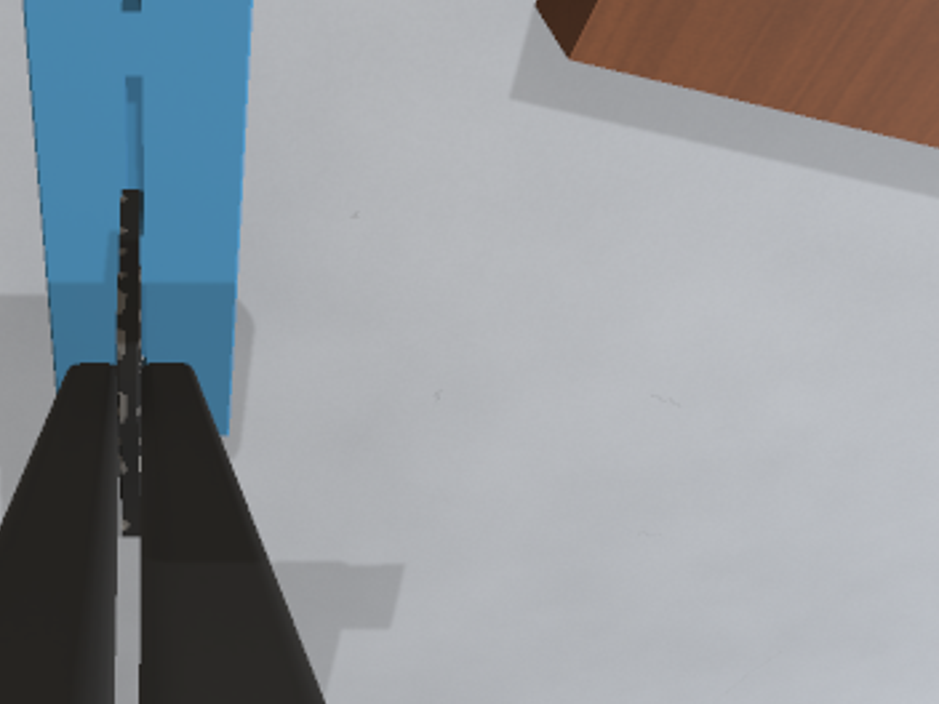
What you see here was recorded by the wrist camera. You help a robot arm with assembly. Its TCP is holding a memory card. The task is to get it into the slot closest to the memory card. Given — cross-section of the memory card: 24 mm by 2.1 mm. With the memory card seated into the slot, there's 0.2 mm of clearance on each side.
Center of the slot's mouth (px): (134, 160)
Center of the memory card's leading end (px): (132, 282)
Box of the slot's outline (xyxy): [123, 75, 144, 235]
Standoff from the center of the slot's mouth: 0.030 m
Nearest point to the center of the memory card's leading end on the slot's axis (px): (131, 283)
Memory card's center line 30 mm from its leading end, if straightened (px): (128, 454)
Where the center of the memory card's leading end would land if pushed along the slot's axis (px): (134, 159)
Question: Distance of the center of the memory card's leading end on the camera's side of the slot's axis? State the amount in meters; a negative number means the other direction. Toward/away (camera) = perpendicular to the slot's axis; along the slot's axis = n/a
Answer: 0.000
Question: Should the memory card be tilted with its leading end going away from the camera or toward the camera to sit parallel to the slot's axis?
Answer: Toward
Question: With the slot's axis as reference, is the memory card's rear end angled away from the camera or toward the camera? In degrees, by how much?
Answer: Toward, 4.9°
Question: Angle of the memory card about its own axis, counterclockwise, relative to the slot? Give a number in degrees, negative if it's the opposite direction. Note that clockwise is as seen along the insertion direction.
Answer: 0.0
